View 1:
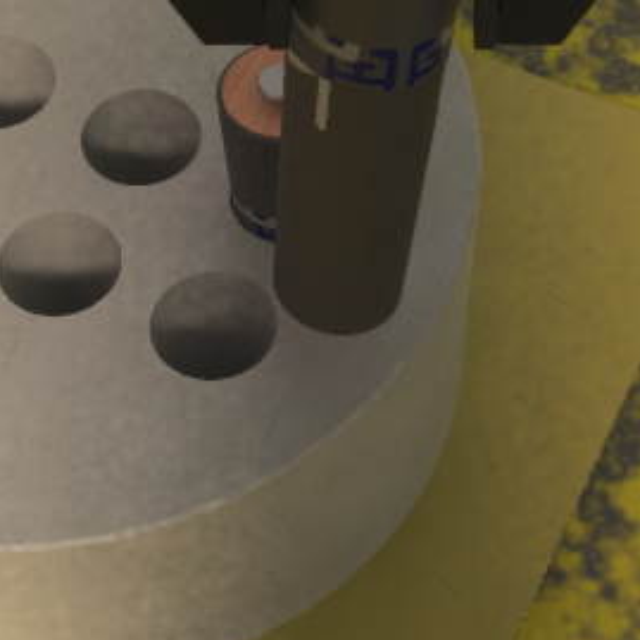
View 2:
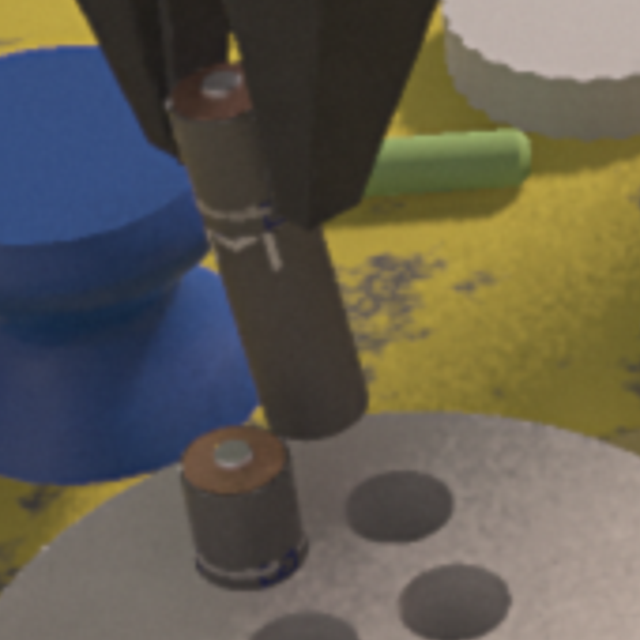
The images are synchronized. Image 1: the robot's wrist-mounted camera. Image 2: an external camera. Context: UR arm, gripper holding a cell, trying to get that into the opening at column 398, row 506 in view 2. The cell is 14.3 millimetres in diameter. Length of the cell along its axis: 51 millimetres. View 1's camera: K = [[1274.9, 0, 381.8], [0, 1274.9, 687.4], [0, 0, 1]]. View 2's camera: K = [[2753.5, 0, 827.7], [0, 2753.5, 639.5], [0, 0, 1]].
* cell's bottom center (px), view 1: (337, 283)
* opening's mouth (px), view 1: (213, 325)
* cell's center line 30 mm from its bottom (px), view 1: (366, 59)
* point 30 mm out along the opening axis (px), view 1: (173, 135)
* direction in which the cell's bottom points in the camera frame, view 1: [-0.11, 0.37, 0.92]
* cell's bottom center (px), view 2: (318, 410)
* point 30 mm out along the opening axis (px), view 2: (375, 331)
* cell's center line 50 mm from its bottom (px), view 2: (223, 89)
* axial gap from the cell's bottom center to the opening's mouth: 9 mm
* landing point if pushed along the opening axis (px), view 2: (325, 458)
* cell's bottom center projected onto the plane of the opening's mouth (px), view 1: (340, 330)

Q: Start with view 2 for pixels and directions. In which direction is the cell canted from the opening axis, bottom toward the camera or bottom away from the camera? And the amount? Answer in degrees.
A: toward, 4°

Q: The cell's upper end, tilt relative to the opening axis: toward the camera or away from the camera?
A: away

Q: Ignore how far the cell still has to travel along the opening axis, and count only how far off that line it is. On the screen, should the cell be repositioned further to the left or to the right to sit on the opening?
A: It should be repositioned further to the right.

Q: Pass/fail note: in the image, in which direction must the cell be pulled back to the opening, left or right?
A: Right

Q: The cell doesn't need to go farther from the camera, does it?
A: No, it doesn't.

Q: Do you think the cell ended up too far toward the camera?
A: No

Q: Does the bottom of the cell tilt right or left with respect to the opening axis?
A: right

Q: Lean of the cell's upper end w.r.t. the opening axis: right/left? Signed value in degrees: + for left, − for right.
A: +6

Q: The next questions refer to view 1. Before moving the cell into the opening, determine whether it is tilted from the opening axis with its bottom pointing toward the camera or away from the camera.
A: toward
